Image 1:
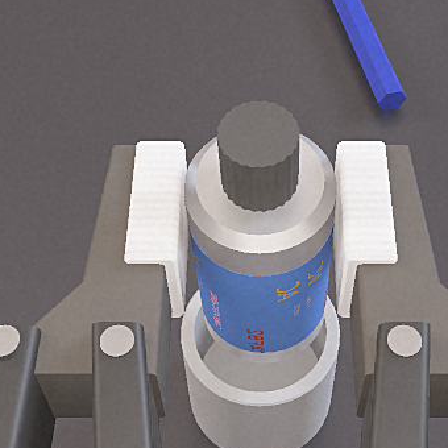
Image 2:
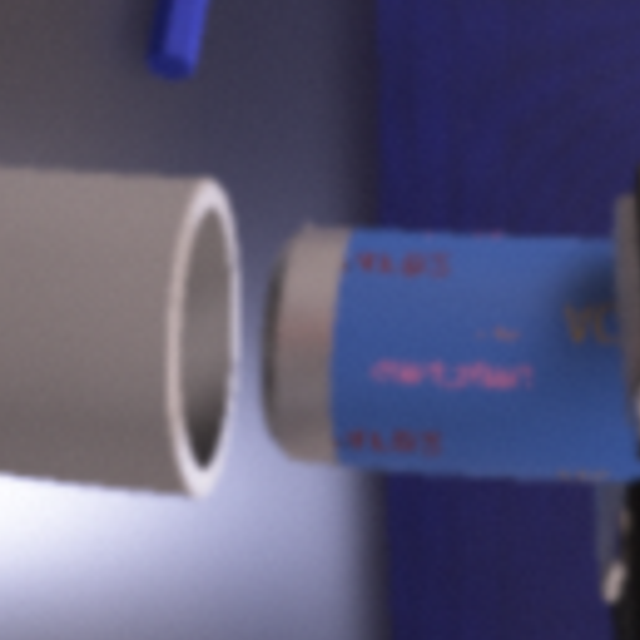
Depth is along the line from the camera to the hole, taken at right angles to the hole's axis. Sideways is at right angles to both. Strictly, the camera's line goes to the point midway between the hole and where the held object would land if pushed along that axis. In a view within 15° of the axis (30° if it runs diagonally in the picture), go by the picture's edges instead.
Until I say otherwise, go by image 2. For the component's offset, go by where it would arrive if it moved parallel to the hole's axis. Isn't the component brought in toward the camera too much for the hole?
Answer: No

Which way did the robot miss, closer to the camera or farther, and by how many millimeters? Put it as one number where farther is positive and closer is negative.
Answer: +1.1 mm

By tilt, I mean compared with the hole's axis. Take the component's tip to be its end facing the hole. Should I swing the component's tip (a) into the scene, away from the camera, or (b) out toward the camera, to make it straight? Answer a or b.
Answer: b

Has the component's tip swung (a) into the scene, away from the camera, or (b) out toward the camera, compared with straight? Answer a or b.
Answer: a

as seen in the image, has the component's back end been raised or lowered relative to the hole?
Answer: it's been lowered.

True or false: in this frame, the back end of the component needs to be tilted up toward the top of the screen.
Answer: True
